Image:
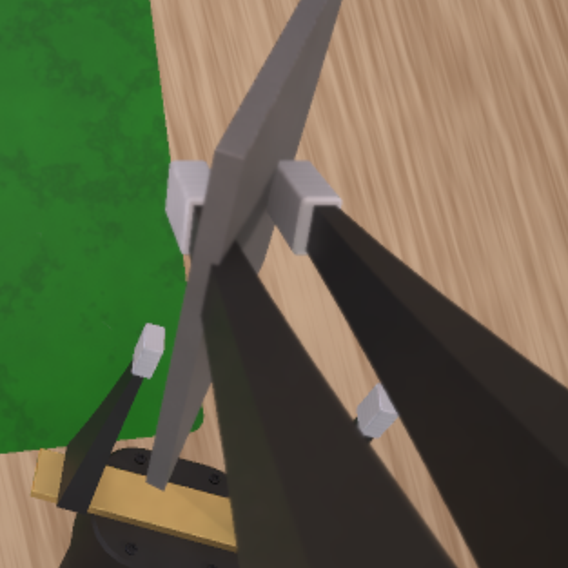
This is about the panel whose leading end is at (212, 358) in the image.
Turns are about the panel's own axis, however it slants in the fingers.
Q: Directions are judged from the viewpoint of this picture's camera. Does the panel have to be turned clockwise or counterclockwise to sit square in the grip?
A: Counterclockwise
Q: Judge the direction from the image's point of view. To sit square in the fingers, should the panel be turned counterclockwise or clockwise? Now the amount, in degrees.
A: Counterclockwise, 28.9 degrees
